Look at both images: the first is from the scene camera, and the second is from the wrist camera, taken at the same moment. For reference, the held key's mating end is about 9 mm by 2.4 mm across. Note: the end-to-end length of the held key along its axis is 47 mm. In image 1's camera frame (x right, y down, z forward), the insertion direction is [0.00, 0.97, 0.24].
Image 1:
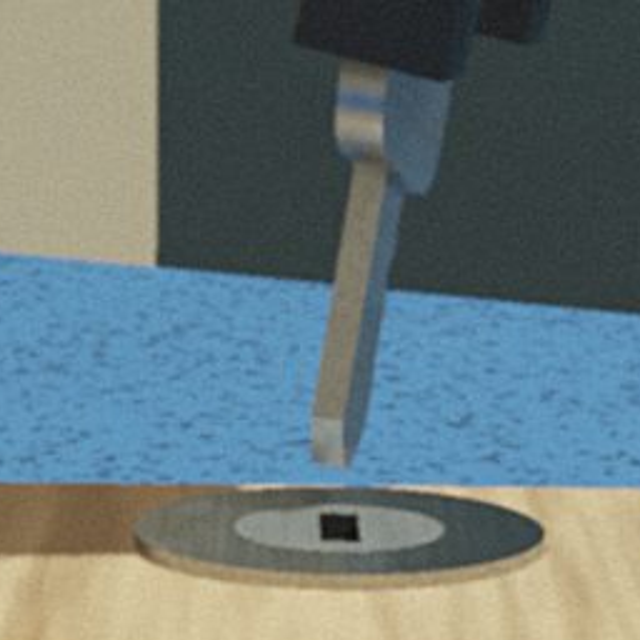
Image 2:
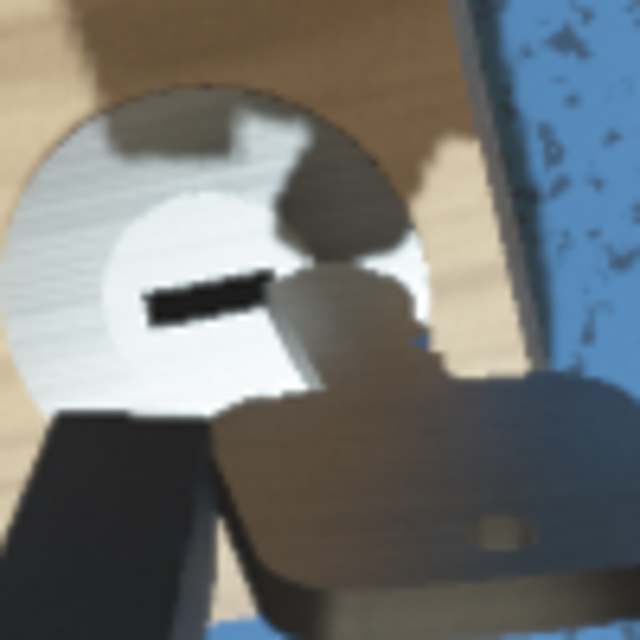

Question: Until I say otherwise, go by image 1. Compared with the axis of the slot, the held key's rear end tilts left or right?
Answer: Right
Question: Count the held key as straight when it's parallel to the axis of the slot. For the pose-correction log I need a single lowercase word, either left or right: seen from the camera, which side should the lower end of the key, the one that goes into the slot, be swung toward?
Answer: right
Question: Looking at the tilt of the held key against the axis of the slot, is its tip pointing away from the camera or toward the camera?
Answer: Toward
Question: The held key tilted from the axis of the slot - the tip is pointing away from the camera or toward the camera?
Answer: Toward
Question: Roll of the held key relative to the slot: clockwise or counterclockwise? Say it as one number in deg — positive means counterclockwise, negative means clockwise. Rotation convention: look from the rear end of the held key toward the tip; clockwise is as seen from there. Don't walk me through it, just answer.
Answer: -13
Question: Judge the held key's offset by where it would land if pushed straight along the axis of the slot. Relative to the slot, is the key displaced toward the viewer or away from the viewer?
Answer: Away from the viewer
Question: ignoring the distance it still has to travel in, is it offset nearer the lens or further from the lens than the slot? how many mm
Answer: further from the lens, 8.2 mm
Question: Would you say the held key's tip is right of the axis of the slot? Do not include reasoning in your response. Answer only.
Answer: No
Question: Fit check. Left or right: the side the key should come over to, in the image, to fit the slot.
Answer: Right
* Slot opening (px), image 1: [339, 527]
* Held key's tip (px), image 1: [330, 465]
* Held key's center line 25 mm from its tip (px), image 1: [389, 131]
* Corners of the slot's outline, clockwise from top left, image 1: [318, 513], [357, 514], [360, 542], [319, 542]
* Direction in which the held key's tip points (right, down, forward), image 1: [-0.17, 0.98, 0.00]
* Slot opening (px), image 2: [212, 299]
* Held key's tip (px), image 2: [324, 279]
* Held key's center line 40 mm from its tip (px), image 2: [488, 546]
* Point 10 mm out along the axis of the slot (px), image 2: [194, 340]
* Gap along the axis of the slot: 2.9 mm
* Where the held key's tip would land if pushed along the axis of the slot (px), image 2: [327, 268]
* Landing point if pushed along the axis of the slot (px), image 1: [330, 503]
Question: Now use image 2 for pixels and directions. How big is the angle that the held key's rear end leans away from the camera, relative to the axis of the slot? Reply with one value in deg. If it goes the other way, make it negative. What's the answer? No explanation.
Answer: 1
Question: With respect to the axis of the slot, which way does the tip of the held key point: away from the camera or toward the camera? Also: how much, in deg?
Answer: Toward, 1 deg
